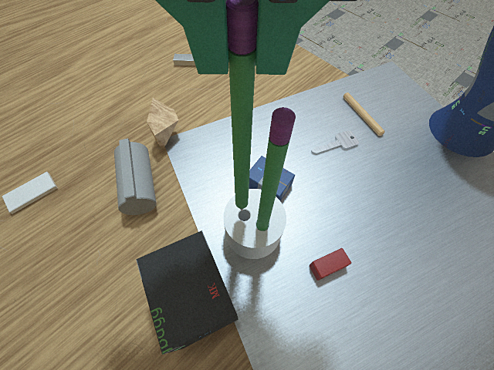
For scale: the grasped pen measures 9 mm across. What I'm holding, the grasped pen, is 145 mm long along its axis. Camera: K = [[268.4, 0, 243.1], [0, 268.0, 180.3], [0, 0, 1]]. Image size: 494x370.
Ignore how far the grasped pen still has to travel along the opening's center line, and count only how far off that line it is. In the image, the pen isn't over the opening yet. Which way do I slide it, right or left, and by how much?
Right, 2.1 mm
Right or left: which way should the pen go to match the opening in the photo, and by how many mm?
Right, 2.1 mm
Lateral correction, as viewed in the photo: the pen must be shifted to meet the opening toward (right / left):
Right
